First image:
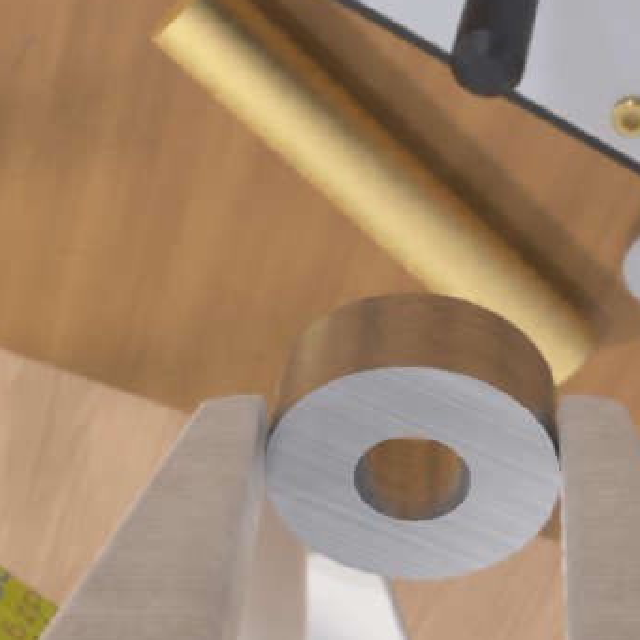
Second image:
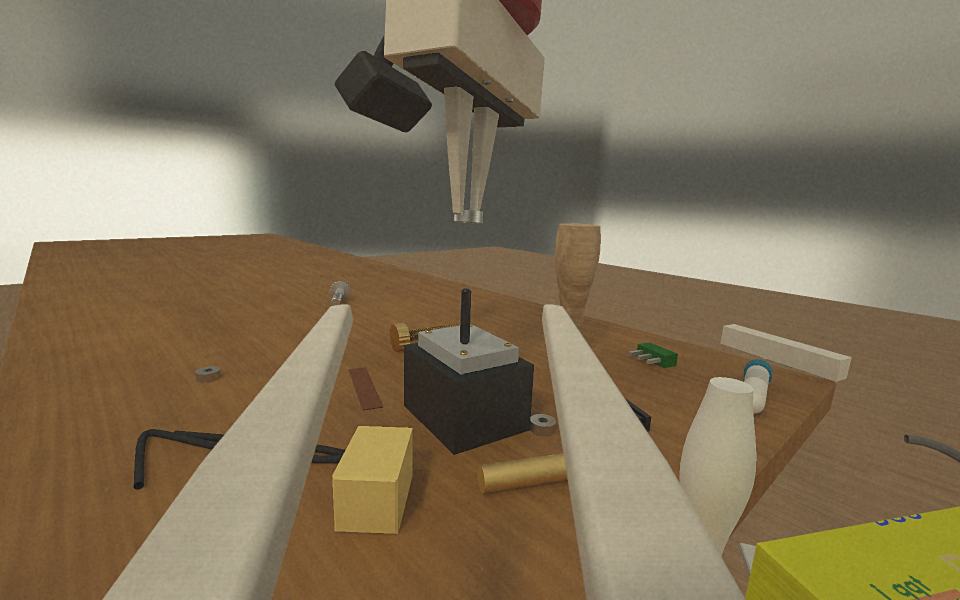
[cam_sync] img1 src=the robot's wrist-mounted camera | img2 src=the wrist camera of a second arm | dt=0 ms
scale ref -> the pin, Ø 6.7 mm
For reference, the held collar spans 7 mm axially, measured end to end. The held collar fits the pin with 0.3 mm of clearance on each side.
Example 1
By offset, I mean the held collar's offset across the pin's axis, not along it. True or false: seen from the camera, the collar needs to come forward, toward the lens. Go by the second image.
True

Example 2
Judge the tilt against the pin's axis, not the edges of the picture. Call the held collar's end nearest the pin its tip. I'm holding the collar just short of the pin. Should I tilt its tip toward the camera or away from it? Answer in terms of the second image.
Away from the camera.

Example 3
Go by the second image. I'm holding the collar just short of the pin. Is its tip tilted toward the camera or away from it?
Toward the camera.

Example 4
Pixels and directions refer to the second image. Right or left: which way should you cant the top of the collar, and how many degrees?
Left, 2 degrees

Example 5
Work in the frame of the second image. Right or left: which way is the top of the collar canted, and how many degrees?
Right, 2 degrees

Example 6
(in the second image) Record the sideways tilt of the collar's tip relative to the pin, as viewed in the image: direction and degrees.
Left, 2°
